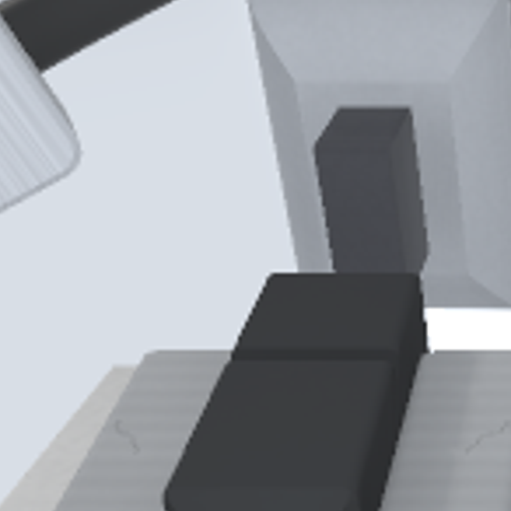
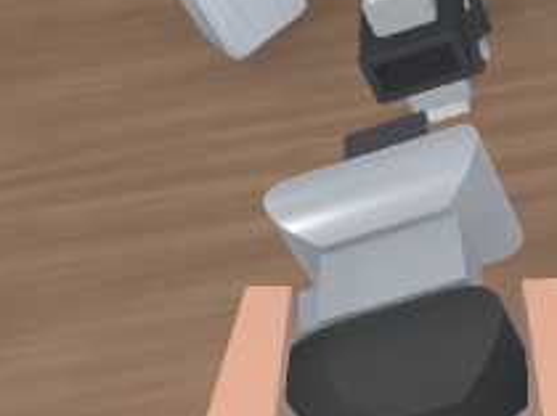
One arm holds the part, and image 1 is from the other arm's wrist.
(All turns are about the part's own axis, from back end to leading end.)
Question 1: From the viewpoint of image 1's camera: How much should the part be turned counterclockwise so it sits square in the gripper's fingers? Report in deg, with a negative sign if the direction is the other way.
19.2
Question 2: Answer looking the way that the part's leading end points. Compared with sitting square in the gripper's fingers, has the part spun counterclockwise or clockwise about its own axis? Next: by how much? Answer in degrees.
Counterclockwise, 19.2°
